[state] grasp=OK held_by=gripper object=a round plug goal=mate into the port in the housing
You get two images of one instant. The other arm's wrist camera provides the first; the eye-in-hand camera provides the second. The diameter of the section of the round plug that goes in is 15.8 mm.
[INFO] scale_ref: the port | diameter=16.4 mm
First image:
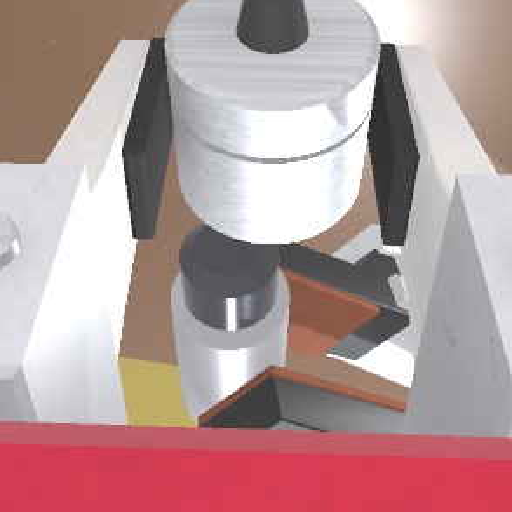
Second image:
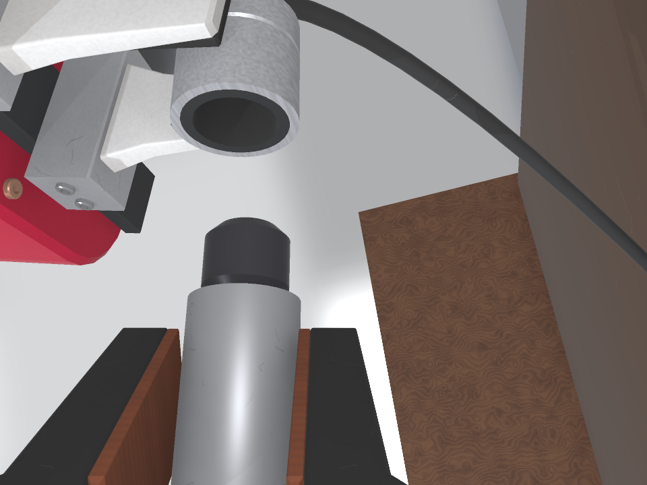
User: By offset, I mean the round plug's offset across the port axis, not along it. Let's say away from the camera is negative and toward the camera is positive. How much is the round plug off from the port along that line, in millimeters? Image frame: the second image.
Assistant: -5.2 mm
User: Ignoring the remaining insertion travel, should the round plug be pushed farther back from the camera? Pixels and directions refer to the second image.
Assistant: No.
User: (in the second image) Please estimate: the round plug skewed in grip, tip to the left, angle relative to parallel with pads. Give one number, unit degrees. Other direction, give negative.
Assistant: 0.0
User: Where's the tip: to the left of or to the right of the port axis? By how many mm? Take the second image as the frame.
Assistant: 3.4 mm right
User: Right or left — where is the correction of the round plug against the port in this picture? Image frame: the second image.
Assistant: Left
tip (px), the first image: (229, 245)
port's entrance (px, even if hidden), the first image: (269, 169)
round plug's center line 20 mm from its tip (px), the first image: (230, 314)
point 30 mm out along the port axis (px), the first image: (266, 290)
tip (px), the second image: (248, 229)
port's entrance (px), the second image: (235, 123)
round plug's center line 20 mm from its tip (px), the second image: (243, 334)
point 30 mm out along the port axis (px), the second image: (227, 269)
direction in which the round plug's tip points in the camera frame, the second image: [0.00, -0.92, 0.39]
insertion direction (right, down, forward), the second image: [-0.01, -0.92, 0.40]
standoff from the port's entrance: 19.9 mm
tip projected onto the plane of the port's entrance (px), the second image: (252, 139)
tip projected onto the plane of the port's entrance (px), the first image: (225, 160)
